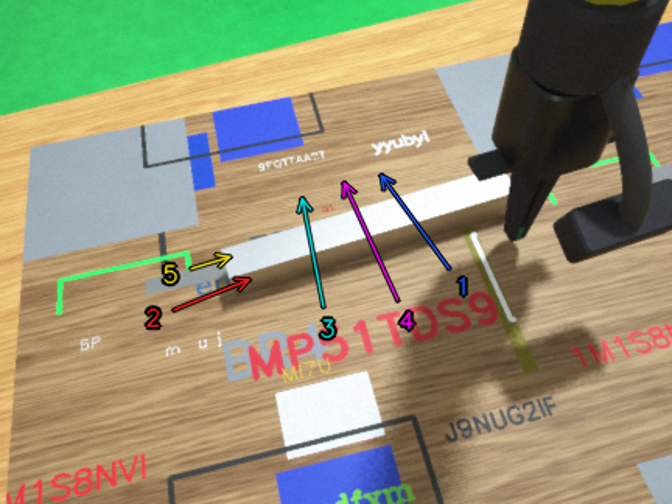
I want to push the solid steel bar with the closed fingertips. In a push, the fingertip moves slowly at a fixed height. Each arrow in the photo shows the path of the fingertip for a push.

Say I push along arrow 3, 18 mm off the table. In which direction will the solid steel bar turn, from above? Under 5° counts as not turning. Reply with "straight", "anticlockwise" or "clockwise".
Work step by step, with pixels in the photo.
The push goes from (323, 306) to (302, 198).
In the photo, it goes mostly up.
The center of mass is at (372, 230).
The push's line passes left of the center of mass.
Pushing up, left of the center of mass, turns it clockwise.
Answer: clockwise
